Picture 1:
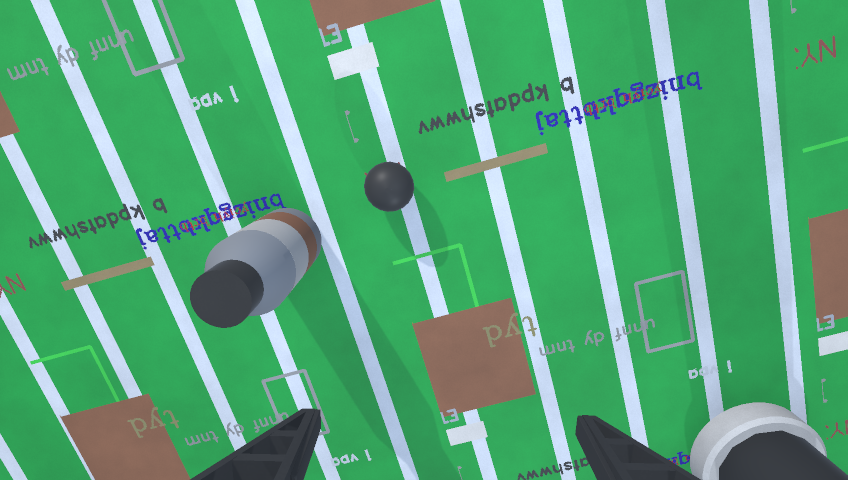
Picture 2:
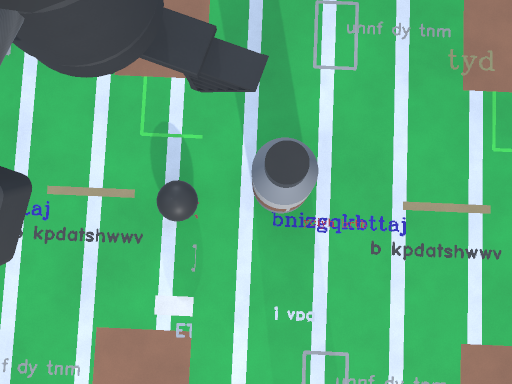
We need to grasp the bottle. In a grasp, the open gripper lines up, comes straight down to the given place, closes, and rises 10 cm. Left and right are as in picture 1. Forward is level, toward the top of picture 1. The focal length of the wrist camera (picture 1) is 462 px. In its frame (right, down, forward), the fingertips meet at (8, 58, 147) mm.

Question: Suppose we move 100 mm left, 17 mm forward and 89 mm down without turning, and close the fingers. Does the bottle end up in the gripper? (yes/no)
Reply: yes
